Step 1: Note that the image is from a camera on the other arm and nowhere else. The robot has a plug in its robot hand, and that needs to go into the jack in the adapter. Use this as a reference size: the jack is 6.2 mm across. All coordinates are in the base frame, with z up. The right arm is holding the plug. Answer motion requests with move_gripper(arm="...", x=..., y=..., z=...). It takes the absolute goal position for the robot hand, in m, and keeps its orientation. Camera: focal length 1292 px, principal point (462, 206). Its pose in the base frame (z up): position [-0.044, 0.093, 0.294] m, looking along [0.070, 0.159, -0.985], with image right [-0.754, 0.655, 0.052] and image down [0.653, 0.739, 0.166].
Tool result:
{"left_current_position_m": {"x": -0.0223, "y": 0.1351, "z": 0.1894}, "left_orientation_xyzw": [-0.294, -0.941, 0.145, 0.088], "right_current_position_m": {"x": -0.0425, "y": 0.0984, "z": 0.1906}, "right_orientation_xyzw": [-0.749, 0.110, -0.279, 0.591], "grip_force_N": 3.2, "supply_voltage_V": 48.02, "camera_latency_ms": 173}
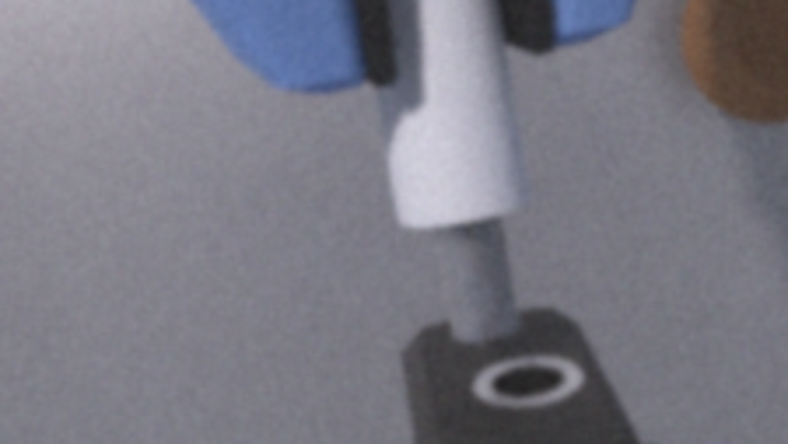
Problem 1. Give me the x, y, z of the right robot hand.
{"x": -0.0425, "y": 0.0984, "z": 0.1906}
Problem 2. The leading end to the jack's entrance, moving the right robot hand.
move_gripper(arm="right", x=-0.0429, y=0.1026, z=0.1924)
